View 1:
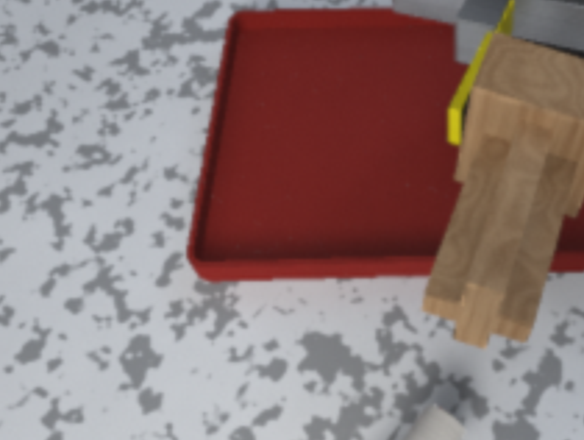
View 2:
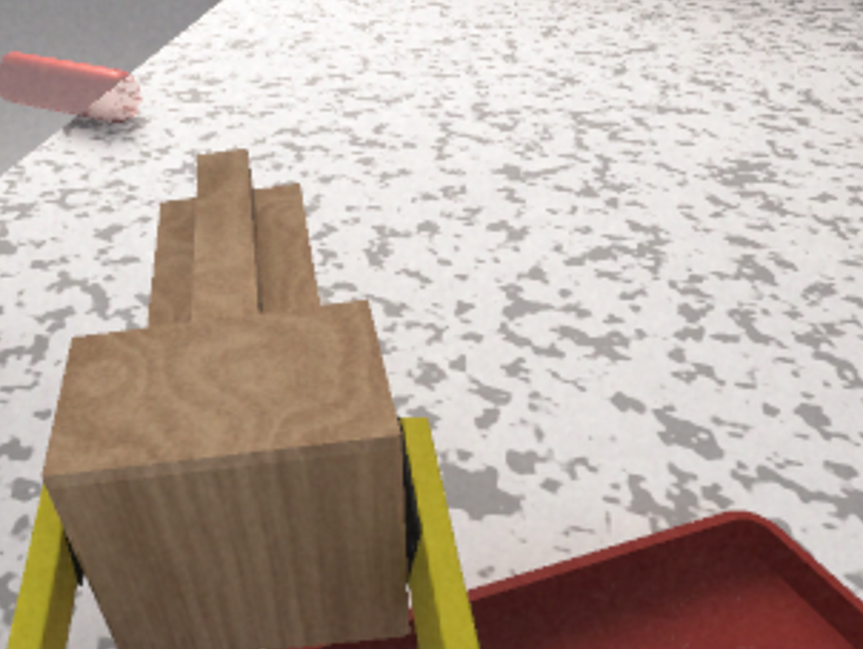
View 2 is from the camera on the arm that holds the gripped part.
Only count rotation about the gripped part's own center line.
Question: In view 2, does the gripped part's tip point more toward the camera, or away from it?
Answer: Away
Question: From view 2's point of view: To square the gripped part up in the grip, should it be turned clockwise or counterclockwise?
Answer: Clockwise
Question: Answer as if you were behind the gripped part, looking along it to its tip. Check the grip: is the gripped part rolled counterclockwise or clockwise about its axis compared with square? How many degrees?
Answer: 8° counterclockwise
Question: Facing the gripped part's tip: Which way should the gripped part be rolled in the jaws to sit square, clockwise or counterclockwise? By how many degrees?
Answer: 8° counterclockwise
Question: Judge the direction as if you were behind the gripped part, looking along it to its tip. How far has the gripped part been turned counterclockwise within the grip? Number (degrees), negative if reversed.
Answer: +8
